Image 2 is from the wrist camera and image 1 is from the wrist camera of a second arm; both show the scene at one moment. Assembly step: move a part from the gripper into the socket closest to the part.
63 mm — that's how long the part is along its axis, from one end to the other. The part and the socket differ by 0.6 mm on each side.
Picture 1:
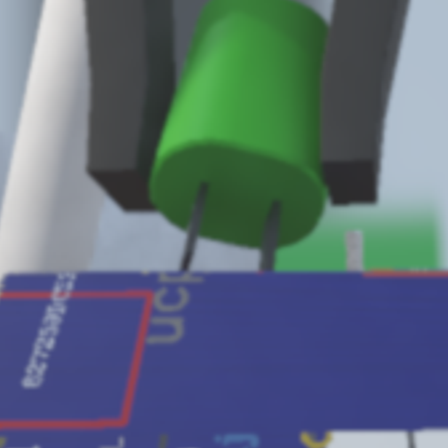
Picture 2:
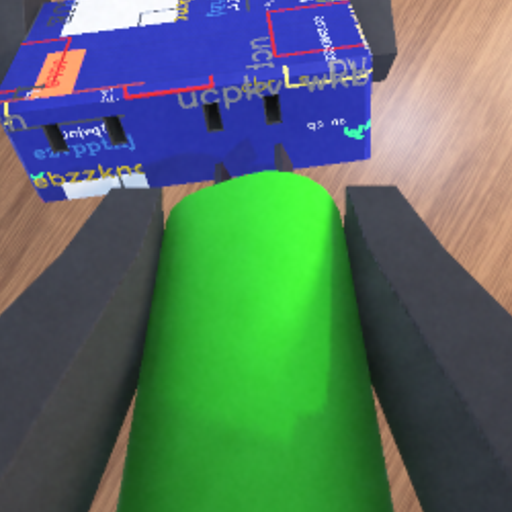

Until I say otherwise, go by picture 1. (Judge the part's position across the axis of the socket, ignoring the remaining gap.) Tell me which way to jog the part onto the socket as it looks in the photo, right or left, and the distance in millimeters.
Right, 0.7 millimeters
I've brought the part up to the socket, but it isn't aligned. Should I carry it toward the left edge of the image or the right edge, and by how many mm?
The right edge, 0.7 mm
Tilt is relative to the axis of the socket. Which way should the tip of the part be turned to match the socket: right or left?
Right
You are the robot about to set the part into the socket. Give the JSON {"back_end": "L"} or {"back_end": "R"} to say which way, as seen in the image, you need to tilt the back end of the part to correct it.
{"back_end": "L"}
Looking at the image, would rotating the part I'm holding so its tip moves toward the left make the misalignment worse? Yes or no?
Yes
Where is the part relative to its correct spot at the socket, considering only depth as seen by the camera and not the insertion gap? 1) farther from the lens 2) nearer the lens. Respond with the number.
1
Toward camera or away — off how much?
4.4 mm away from the camera.
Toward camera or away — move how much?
4.4 mm toward the camera.
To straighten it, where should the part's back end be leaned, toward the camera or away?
It should be leaned away from the camera.
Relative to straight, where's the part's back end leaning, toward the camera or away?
It's leaning toward the camera.
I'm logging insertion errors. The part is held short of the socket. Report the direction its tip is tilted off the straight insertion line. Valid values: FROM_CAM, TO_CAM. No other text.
FROM_CAM
